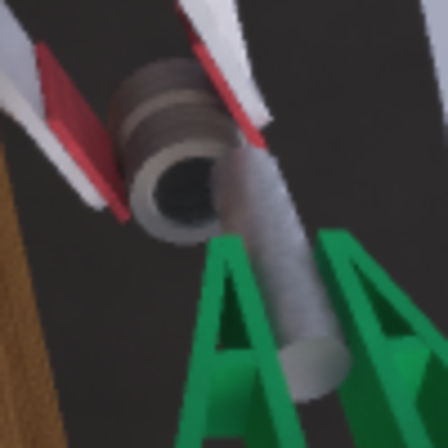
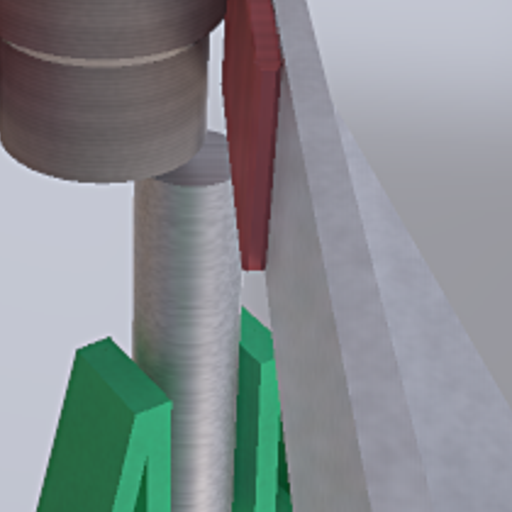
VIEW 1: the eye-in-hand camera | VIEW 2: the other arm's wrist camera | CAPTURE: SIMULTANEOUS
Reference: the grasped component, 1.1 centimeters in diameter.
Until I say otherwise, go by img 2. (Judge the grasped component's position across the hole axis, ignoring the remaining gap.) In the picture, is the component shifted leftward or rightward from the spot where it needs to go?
It's shifted rightward.
